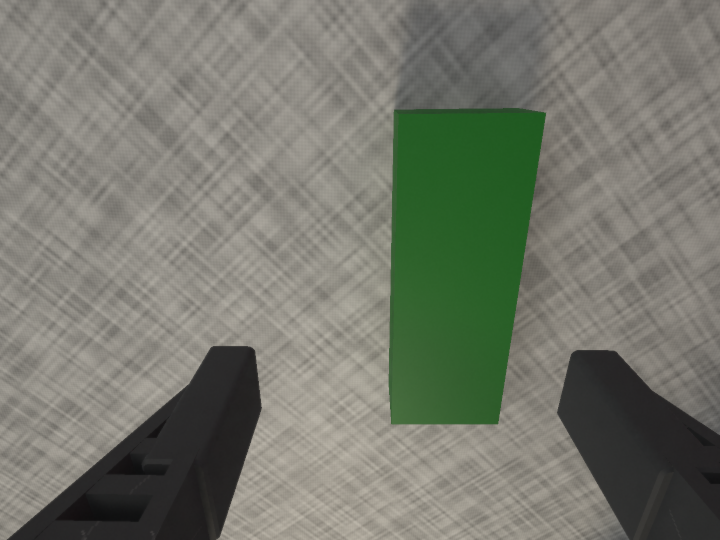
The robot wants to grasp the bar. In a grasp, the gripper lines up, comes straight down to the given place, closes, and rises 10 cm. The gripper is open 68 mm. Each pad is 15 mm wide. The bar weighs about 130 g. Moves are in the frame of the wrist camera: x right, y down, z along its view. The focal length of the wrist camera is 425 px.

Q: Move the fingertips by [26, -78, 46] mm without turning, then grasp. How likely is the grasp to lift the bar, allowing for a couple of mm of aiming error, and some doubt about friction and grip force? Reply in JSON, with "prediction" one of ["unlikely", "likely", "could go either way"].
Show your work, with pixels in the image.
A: Open fingertips: [368, 109] and [573, 110]
Their height above the table: 11 mm
Way in: clear.
The fingers overlap it by 14 mm from their tips.
Width at the pads: 44 mm
Once gripped, the pads press on it head-on.
Weight: about 130 g
Center of mass: [449, 278], 59 mm horizontally from the middle of where it's gripped
The pads can hold that.
Answer: {"prediction": "likely"}
